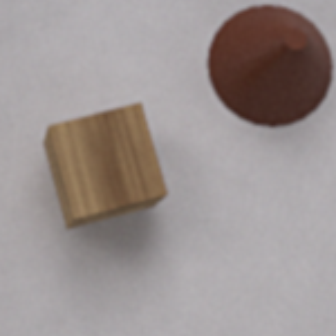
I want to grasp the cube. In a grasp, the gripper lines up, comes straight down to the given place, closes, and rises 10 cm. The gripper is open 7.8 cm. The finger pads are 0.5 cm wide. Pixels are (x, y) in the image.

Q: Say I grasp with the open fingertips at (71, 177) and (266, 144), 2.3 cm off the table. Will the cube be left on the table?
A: Yes
